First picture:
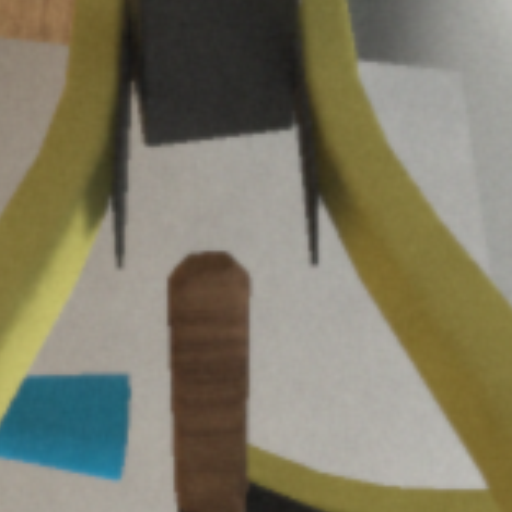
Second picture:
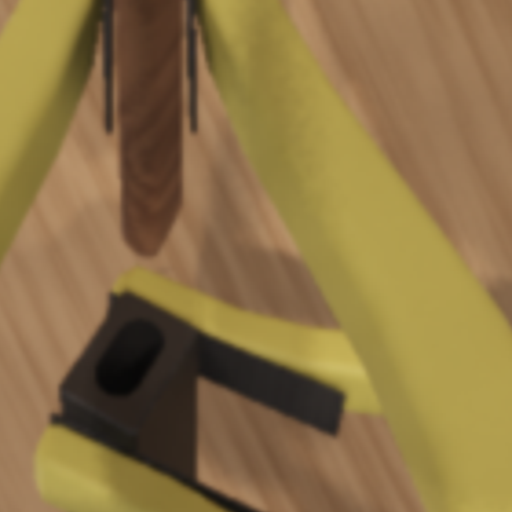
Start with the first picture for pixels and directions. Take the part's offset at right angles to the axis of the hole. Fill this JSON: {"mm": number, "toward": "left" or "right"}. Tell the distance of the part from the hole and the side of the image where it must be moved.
{"mm": 0.6, "toward": "right"}
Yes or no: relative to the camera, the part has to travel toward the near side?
No
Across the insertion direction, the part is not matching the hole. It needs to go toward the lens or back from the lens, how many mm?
Back from the lens, 3.5 mm.
